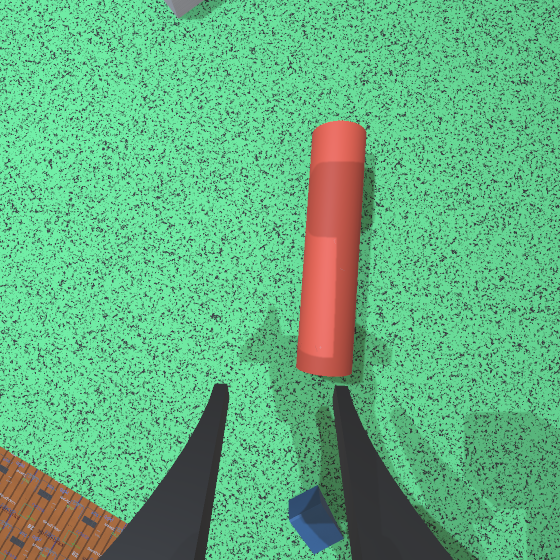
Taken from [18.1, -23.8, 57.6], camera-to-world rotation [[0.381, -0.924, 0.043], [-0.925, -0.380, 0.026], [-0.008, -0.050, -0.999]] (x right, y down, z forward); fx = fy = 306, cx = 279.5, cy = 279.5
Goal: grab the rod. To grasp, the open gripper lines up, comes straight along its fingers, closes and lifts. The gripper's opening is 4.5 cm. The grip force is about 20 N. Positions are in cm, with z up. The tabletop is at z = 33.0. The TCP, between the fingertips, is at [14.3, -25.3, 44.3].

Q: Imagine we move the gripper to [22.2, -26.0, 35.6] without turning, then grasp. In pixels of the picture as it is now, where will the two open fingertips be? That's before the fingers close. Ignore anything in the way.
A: [300, 253] and [363, 254]

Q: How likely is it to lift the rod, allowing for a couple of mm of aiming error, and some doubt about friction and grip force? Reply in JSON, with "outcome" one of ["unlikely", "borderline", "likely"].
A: {"outcome": "likely"}

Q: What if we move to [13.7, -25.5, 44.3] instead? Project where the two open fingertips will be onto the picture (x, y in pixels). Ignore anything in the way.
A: [226, 405] and [331, 407]

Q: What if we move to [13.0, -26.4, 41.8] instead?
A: [247, 408] and [336, 409]
